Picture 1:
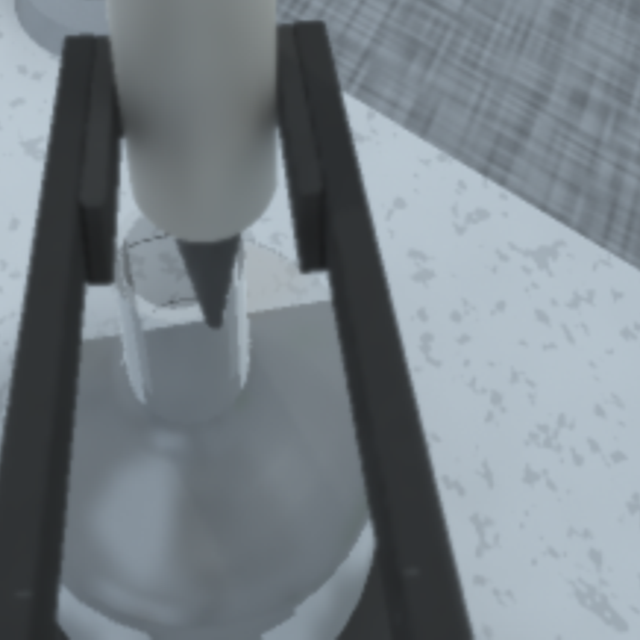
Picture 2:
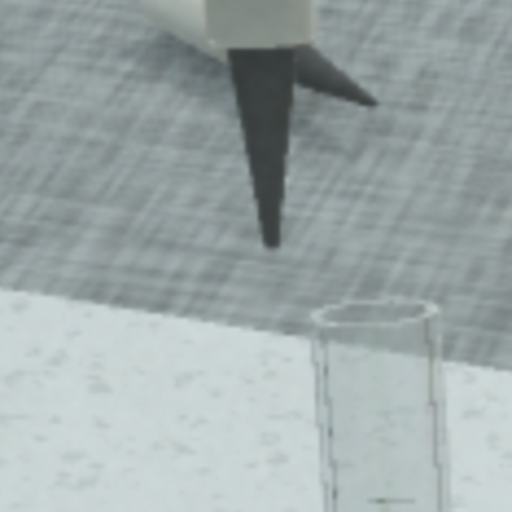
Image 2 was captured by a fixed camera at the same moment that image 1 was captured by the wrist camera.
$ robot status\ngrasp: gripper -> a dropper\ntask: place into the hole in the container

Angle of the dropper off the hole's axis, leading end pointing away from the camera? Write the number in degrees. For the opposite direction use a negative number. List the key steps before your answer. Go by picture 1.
If it were straight, the dropper would be seen about 27° from end-on
It's seen about 28° from end-on
Its back end leans 28 - 27 = 1° farther from the camera, so its leading end points closer to the camera
So: -1

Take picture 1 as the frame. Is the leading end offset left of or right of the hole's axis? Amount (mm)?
4.2 mm right

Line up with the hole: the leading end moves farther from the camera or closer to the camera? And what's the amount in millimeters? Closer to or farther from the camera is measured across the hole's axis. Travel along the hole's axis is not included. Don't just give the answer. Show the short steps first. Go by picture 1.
Picture 1: leading end at (214, 321), hole at (176, 254)
Picture 2: leading end at (271, 247), hole at (374, 312)
Let g be the gap along the axis, d the offset away from picture 1's camera, and s the offset to the right in picture 1
s ≈ 4.2 mm
In picture 1 it looks -8.3 mm out along the axis: 0.49 g + 0.87 d - 0.02 s = -8.3
In picture 2 it looks 10.4 mm out along the axis: 0.98 g + 0.06 d - 0.19 s = 10.4
Solving: g = 12.4 mm, d = -16.4 mm
So: 16.4 mm farther
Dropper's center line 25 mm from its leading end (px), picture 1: (205, 206)
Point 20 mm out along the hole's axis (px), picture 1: (168, 174)
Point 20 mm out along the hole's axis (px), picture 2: (364, 179)
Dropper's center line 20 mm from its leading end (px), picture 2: (265, 111)
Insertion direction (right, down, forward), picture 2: [0.07, 0.99, 0.08]
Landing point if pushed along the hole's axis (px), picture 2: (277, 332)
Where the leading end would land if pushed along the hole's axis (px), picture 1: (217, 368)

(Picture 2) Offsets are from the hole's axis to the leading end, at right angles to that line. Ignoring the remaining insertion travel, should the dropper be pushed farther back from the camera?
Yes.

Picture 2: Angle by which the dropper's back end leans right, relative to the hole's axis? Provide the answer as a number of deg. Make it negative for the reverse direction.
+1
